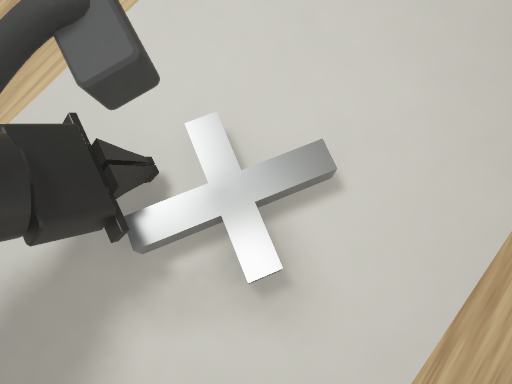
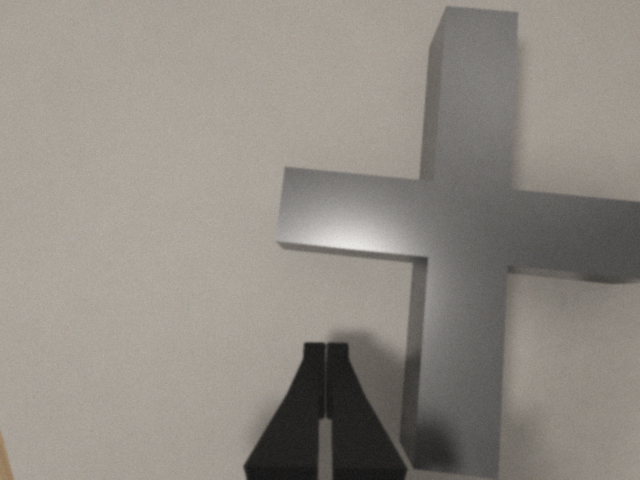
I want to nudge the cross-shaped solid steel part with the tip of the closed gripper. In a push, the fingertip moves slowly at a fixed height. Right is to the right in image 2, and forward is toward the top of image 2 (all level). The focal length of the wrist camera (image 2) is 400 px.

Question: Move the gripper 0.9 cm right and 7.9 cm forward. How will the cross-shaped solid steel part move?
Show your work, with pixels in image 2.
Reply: The push goes from [326, 355] to [351, 132].
In image 2, it goes mostly up.
The center of mass is at [458, 228].
The push's line passes left of the center of mass.
Pushing up, left of the center of mass, turns it clockwise.
Answer: It slides, and turns clockwise by about 35° (seen from above).
